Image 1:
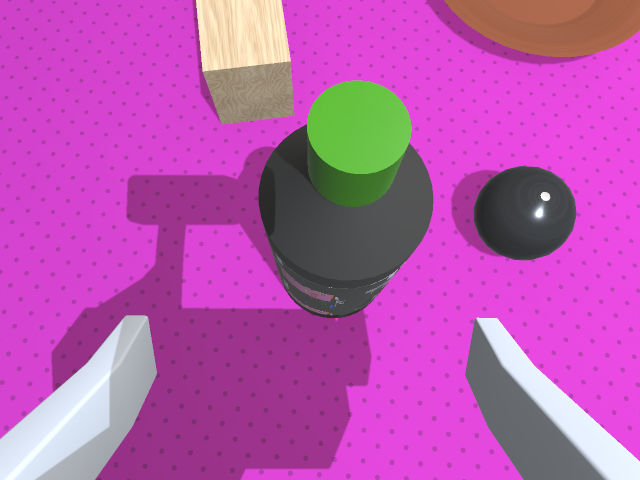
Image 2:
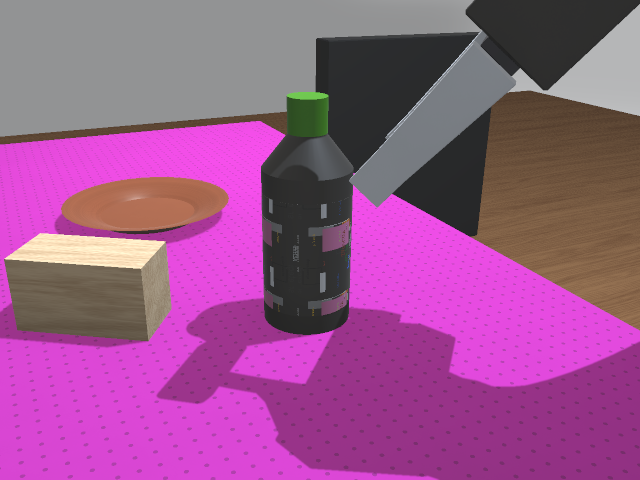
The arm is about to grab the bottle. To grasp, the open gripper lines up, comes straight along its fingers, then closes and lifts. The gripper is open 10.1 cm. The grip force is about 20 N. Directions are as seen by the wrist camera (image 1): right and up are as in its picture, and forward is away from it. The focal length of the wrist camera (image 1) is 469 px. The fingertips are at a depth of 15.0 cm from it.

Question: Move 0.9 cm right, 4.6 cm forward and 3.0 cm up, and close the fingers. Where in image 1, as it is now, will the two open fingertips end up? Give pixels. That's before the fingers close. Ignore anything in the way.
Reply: (213, 248) and (456, 250)

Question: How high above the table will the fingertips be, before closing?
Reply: 8.9 cm

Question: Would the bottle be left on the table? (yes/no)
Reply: no

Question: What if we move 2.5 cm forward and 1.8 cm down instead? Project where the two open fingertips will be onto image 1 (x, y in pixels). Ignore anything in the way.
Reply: (176, 378) and (448, 380)

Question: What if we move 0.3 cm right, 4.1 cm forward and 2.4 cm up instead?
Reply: (196, 263) and (445, 265)

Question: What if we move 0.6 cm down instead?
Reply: (152, 366) and (469, 367)

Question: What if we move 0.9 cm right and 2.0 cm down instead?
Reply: (181, 409) and (496, 410)

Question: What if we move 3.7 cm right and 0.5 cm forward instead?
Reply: (270, 342) and (576, 344)
